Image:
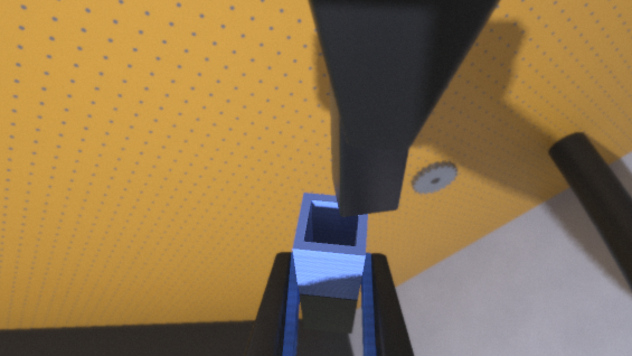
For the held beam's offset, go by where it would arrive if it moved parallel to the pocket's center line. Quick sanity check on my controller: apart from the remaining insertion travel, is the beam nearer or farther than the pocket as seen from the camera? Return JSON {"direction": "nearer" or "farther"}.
{"direction": "nearer"}
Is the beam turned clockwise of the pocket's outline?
No.
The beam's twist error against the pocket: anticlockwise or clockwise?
The twist error is anticlockwise.
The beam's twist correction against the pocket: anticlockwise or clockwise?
The twist correction is clockwise.
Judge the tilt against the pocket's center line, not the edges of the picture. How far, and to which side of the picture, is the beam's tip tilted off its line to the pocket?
2° to the right
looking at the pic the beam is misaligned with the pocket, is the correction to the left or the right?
to the left
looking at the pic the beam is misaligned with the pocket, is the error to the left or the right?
to the right
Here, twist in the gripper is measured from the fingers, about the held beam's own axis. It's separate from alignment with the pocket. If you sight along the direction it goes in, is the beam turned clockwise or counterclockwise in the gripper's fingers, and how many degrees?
Counterclockwise, 15 degrees
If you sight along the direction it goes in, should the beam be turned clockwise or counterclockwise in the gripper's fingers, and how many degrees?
Clockwise, 15 degrees
